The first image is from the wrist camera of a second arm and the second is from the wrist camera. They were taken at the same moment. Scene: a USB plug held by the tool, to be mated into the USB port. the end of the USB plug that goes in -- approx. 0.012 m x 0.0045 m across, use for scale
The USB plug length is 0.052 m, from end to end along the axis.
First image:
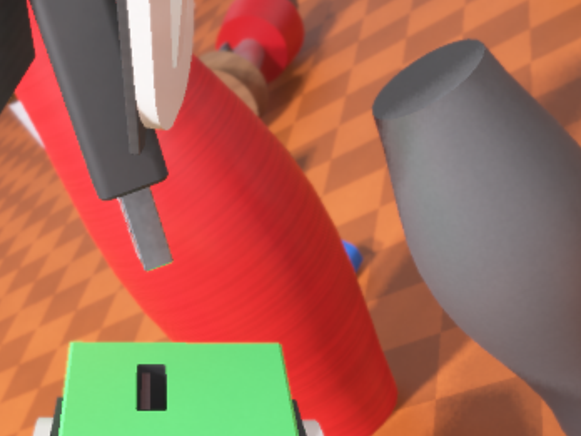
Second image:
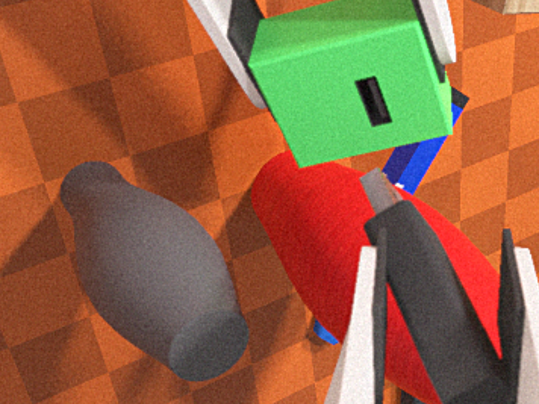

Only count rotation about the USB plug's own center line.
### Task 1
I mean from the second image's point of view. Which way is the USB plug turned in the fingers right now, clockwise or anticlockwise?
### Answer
anticlockwise
